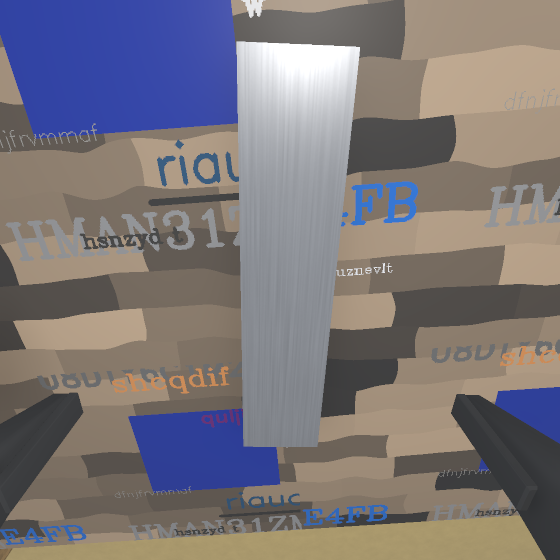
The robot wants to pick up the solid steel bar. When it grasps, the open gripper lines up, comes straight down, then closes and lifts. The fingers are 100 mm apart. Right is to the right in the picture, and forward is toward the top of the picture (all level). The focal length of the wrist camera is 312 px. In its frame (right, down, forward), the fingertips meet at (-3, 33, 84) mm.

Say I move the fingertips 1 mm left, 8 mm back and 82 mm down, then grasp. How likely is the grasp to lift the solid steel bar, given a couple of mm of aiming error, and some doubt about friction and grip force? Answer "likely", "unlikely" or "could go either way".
likely

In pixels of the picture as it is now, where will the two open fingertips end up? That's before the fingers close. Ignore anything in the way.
(173, 296) and (364, 299)
